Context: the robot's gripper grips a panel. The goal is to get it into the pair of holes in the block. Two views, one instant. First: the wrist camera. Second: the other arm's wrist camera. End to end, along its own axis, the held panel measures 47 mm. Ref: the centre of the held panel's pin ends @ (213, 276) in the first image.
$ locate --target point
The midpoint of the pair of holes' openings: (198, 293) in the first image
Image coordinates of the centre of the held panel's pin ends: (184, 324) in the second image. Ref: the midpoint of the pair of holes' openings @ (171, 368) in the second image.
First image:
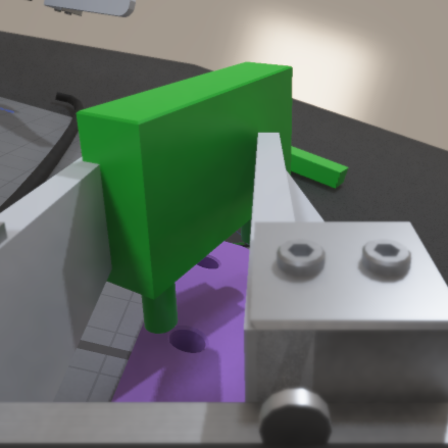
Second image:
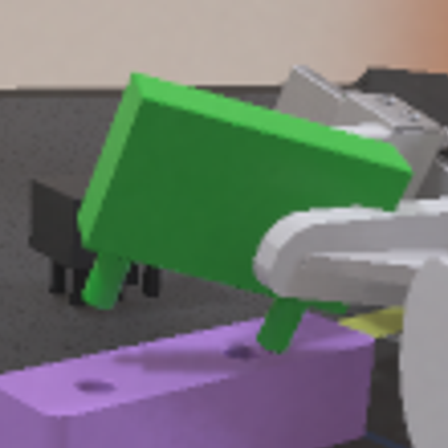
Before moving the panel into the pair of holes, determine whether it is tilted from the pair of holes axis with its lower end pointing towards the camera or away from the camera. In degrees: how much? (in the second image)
7.7° away
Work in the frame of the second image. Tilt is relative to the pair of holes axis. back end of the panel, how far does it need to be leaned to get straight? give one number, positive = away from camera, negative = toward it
+7.7°
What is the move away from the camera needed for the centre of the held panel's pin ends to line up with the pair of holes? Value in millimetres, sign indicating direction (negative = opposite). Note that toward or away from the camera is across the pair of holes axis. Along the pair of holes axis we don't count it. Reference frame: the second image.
-4.7
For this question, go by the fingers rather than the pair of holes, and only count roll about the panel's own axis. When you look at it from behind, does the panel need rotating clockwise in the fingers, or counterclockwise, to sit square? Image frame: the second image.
counterclockwise
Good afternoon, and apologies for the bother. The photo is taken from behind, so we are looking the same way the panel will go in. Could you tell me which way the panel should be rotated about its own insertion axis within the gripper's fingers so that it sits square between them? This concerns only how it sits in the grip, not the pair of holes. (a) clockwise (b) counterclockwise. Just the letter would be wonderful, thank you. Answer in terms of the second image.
b
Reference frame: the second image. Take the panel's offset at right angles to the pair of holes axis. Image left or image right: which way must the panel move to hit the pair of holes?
Image left
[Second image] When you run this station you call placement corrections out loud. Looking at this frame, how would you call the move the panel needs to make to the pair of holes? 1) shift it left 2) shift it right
1
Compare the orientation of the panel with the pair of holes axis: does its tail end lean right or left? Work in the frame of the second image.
right
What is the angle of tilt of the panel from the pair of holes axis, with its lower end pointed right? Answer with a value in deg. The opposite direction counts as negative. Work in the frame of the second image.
-17.6
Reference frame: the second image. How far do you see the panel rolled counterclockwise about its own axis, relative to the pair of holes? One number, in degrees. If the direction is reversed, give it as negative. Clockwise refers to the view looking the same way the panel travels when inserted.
-28.3
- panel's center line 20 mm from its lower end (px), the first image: (210, 200)
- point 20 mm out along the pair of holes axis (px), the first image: (220, 221)
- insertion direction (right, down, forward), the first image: [-0.30, 0.94, 0.17]
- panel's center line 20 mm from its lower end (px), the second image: (220, 241)
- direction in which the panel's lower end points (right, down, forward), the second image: [-0.29, 0.84, 0.45]
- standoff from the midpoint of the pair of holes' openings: 8.1 mm
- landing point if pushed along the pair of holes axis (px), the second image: (182, 360)
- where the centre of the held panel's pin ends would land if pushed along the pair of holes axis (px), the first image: (204, 305)
